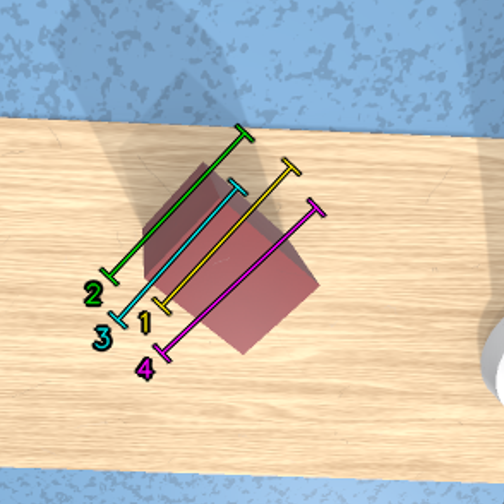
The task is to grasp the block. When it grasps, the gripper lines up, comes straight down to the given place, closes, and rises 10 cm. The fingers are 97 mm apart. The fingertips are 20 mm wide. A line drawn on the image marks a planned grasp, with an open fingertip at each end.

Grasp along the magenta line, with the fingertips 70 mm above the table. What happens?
The fingers miss it, and close on air.
